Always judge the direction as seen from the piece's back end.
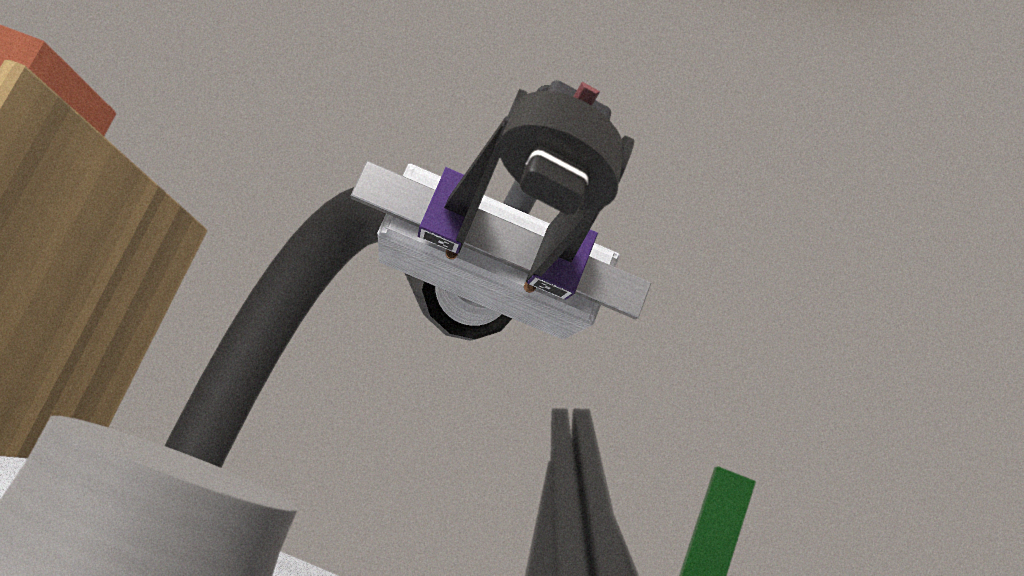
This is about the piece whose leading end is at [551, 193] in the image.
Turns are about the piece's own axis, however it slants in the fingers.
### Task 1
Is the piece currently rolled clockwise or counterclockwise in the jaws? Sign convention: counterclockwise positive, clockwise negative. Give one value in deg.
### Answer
5
